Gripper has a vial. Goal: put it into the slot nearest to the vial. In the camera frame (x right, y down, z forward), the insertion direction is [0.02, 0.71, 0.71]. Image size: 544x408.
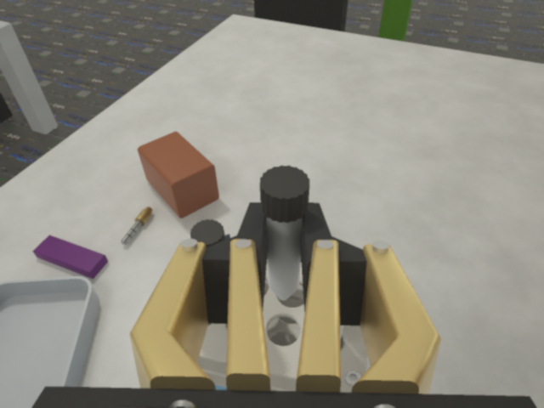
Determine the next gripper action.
It's lined up and straight, so push it straight in.
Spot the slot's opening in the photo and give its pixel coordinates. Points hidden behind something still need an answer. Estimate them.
[283, 329]
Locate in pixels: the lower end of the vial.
[283, 297]
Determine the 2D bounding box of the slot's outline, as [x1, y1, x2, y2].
[266, 314, 300, 345]
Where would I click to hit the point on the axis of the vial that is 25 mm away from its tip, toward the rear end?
[283, 261]
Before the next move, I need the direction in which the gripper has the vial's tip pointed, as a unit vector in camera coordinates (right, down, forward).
[0.01, 0.71, 0.71]
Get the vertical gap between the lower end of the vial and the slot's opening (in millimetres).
28.0
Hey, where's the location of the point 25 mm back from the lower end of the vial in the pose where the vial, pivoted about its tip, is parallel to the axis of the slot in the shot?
[283, 261]
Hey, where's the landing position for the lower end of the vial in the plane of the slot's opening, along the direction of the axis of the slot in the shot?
[283, 329]
